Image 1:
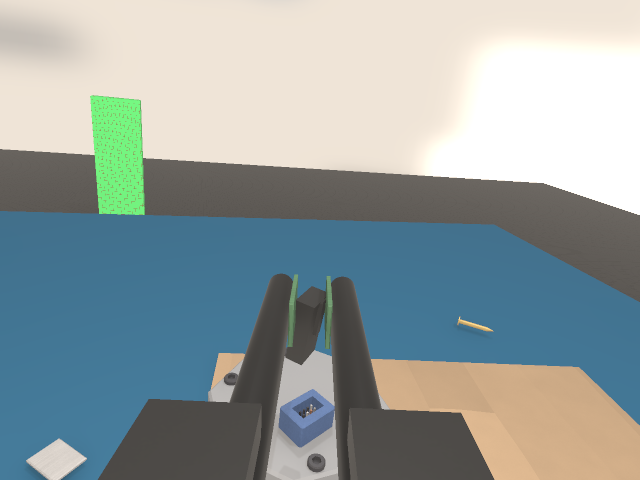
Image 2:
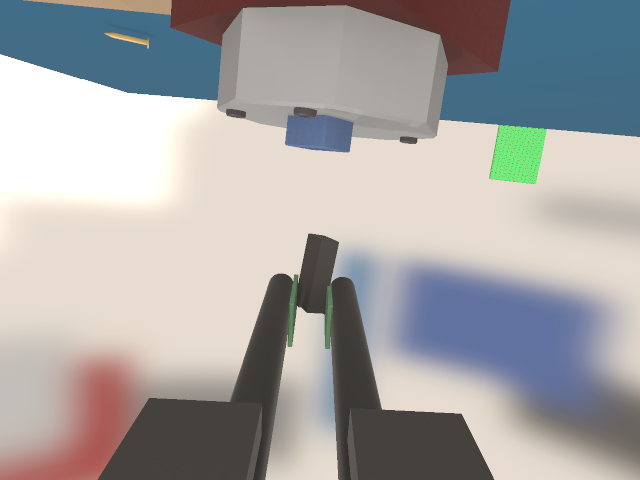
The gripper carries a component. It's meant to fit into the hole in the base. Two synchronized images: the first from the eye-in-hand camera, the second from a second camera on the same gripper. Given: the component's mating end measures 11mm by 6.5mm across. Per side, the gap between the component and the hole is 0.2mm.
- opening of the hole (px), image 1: [308, 406]
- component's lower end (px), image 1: [300, 354]
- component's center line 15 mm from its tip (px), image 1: [307, 319]
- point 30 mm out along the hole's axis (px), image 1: [316, 343]
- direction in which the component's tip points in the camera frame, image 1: [-0.19, 0.90, 0.38]
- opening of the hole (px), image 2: [316, 148]
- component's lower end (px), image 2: [323, 237]
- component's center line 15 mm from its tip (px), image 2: [314, 280]
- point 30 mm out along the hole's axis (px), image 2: [306, 236]
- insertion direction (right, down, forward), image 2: [0.12, -0.98, -0.16]
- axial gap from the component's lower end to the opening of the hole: 28.8 mm
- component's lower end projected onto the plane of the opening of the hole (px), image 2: [334, 150]
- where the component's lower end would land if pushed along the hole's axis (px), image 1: [293, 416]
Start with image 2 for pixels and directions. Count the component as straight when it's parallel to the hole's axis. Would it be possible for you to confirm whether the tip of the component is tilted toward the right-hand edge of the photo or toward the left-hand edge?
It is tilted toward the right-hand edge.
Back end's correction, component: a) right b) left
a
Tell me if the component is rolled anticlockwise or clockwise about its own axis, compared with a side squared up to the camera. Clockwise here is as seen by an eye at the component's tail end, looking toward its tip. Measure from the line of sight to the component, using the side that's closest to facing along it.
clockwise
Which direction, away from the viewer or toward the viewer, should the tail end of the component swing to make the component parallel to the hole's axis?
away
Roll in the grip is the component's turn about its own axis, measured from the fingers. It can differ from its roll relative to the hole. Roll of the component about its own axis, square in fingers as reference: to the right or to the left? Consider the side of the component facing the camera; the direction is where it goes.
right
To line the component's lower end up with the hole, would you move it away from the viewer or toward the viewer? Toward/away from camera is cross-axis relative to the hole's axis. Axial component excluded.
away
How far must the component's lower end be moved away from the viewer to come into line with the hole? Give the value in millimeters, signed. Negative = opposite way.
5.6
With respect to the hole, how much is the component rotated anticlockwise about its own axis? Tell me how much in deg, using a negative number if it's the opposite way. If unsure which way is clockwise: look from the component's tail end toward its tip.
21
